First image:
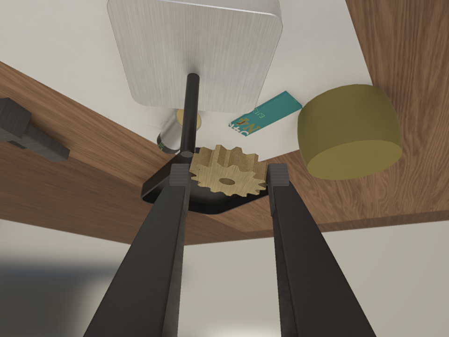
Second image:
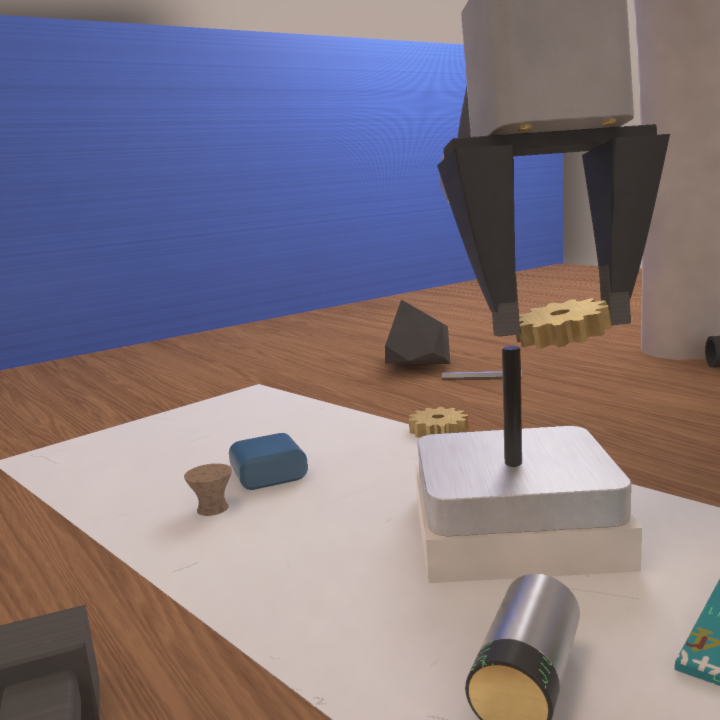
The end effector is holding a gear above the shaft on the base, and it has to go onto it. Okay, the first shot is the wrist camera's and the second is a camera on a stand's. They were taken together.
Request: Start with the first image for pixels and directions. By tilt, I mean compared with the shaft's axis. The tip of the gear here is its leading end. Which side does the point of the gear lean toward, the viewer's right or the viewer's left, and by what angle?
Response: The viewer's right, 10°
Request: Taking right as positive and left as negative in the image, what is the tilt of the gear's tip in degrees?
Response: 10°
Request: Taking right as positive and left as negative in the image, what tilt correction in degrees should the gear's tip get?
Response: -10°
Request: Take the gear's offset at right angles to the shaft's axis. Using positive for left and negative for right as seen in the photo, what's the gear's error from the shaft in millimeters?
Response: -22 mm
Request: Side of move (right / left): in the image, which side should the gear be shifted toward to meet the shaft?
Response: Left
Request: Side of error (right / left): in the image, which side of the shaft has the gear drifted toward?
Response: Right
